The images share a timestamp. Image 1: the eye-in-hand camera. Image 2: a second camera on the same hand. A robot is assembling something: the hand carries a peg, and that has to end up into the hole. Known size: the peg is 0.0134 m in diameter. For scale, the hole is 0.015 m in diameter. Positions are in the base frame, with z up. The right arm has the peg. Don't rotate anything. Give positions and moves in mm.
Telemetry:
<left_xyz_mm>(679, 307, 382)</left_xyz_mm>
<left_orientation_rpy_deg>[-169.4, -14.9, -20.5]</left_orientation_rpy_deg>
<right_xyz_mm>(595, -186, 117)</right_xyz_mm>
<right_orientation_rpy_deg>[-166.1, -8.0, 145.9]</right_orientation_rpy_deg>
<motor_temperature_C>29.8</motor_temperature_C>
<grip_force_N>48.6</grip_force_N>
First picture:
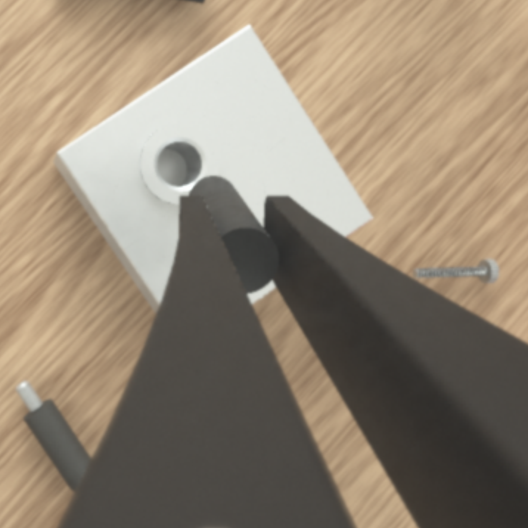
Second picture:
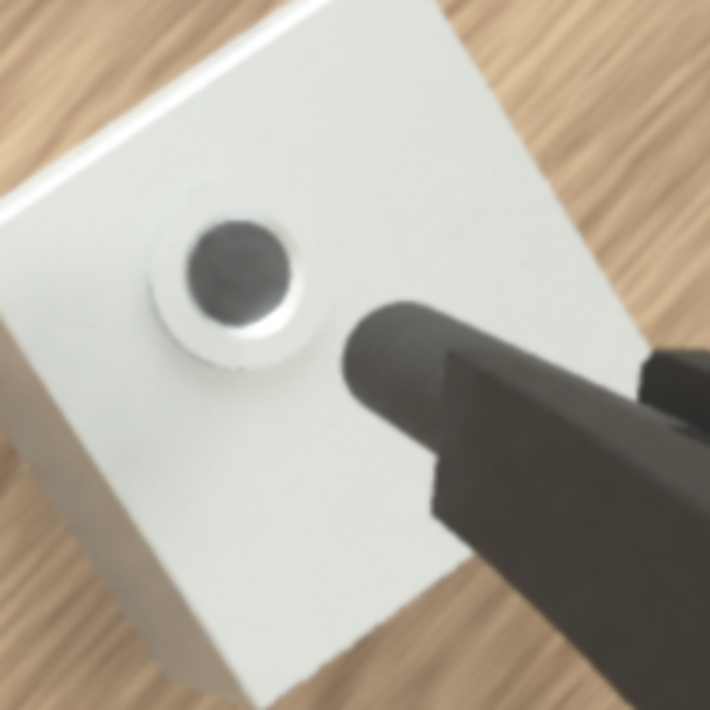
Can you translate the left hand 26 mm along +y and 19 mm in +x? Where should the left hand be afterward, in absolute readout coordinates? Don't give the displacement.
(698, 333, 382)
